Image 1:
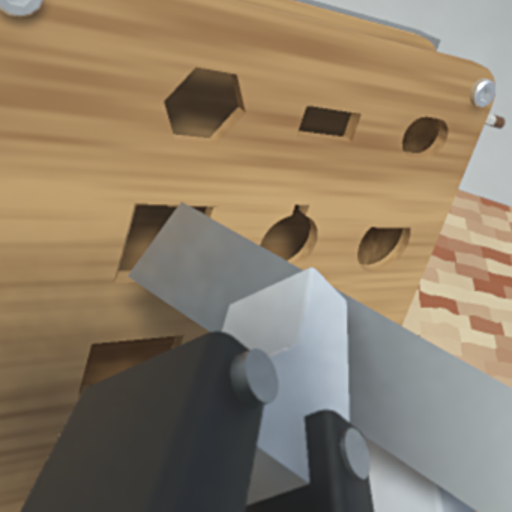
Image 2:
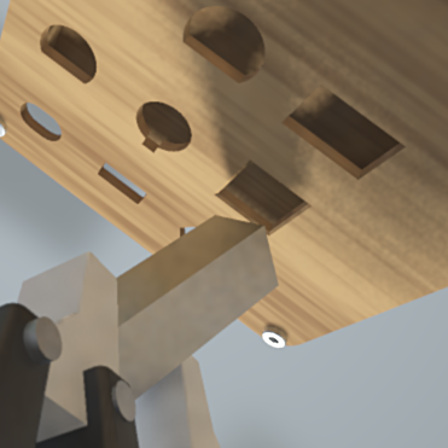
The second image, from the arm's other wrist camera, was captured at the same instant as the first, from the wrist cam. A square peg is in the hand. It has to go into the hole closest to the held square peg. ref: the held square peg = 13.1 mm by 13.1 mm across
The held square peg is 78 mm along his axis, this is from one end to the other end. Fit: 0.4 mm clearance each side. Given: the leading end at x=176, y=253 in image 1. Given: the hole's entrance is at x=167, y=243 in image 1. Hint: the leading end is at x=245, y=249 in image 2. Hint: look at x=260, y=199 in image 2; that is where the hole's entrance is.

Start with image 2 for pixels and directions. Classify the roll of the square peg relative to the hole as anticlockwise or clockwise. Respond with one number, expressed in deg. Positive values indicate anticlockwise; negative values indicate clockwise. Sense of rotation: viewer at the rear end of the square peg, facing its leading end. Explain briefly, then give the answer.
Across its leading end, its midline runs from x=238, y=219 to x=253, y=277
Matched to the hole, that would run from x=226, y=222 to x=266, y=276
So it's rolled about 35° clockwise
Answer: -35
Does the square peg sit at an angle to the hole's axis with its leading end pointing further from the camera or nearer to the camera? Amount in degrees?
further, 3 degrees
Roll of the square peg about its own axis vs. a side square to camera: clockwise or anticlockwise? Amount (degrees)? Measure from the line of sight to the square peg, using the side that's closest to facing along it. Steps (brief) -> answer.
Across its leading end, its midline runs from x=238, y=219 to x=253, y=277
Square to the camera, that would run from x=226, y=222 to x=266, y=276
So it's rolled about 35° clockwise
Answer: clockwise, 35 degrees
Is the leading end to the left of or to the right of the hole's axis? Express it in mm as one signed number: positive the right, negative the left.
1.8
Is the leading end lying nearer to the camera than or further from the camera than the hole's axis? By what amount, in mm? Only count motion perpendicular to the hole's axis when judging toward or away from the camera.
further, 4.5 mm
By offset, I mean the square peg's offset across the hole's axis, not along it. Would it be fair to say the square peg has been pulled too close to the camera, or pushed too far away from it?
pushed
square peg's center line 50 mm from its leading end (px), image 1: x=460, y=429
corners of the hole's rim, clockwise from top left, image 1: x=137, y=206, x=214, y=209, x=194, y=277, x=117, y=280
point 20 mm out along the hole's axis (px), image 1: x=214, y=312
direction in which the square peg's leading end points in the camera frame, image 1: [-0.81, -0.36, 0.45]
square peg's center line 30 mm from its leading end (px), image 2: x=131, y=330
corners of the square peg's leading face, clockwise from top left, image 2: x=215, y=214, x=264, y=225, x=278, y=285, x=229, y=269
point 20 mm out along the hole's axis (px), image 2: x=223, y=272
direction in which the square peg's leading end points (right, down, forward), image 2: [0.77, -0.38, 0.51]
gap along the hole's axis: 9.5 mm
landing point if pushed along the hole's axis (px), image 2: x=261, y=216
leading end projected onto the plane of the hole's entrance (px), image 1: x=155, y=223
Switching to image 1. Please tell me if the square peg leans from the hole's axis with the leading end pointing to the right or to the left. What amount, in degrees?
left, 18 degrees
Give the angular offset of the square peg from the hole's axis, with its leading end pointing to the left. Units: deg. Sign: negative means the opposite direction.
18
